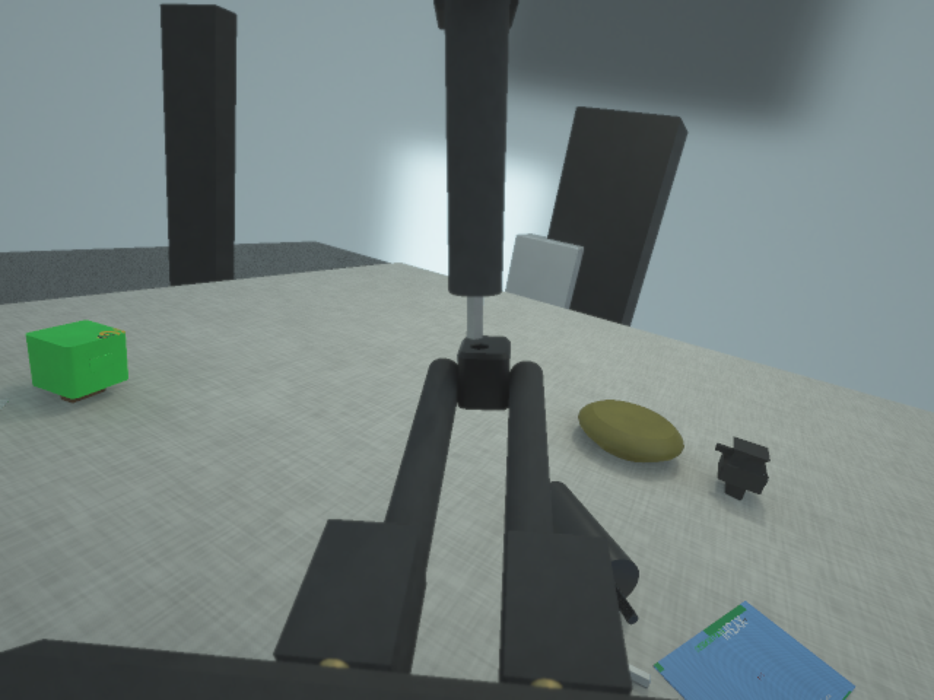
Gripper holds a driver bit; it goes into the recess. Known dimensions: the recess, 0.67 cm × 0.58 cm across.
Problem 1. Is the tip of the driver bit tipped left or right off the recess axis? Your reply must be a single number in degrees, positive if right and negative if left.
0

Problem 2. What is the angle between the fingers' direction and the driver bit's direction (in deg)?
7 degrees

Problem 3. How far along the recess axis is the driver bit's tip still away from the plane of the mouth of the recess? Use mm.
6 mm

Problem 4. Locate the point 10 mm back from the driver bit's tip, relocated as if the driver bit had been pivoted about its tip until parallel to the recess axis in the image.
x=474, y=308

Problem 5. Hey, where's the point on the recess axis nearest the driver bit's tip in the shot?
x=479, y=330

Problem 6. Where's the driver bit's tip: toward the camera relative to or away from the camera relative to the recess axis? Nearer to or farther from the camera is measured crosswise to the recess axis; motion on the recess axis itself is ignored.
toward

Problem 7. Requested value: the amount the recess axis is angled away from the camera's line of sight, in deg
71 degrees

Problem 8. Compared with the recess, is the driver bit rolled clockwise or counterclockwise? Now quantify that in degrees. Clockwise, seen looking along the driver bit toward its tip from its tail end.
Unclear from this view: probably between 18 degrees clockwise and 20 degrees counterclockwise. I'd look again from closer, or from another side.

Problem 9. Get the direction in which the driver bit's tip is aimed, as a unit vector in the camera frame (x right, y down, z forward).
[0.00, 0.90, 0.44]

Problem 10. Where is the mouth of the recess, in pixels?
x=479, y=346

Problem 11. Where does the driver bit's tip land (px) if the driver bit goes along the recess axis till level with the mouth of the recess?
x=474, y=353

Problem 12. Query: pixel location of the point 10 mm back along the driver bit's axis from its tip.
x=475, y=309

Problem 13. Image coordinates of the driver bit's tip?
x=474, y=336
